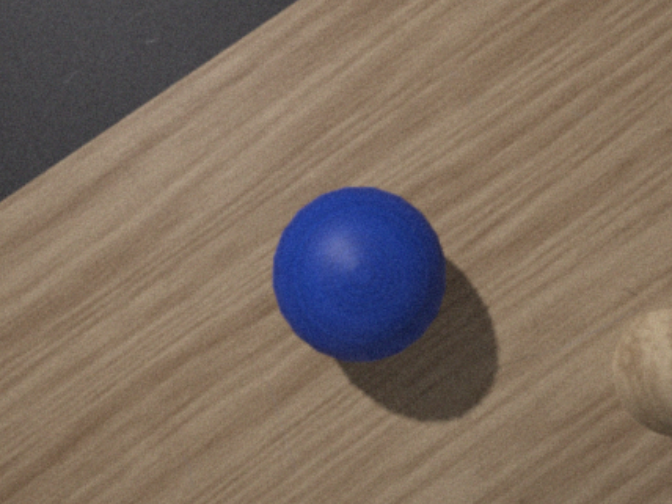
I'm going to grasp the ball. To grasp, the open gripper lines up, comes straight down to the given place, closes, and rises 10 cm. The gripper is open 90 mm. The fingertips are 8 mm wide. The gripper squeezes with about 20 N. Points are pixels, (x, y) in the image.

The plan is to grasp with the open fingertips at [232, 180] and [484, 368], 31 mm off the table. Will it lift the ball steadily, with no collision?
Yes.
